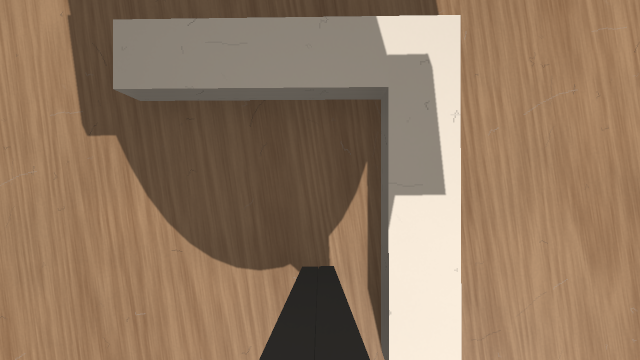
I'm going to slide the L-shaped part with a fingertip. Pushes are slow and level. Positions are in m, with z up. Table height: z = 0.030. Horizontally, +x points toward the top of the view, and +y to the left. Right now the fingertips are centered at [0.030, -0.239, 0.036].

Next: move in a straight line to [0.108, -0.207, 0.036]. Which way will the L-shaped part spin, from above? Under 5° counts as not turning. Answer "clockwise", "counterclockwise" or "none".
clockwise

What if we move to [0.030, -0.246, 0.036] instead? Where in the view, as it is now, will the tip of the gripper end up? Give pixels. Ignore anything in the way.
[340, 276]
